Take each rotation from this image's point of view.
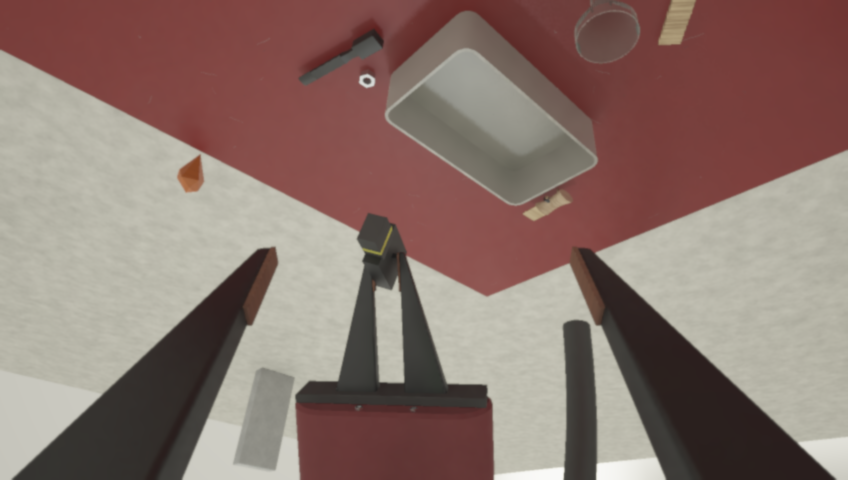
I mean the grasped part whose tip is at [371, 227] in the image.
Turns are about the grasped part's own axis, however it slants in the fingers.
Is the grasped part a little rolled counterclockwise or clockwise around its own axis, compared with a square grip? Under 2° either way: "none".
clockwise
